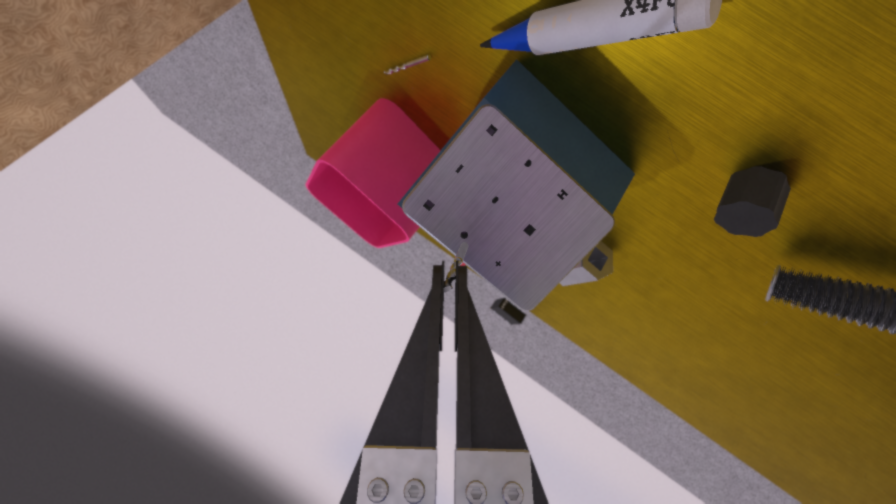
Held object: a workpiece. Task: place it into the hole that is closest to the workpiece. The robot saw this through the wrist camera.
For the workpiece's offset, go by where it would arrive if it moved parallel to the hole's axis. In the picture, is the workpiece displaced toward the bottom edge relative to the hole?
No
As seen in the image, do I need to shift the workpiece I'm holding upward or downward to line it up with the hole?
downward
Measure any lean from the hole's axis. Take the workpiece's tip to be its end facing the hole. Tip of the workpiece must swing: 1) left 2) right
1
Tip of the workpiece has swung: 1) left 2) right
2
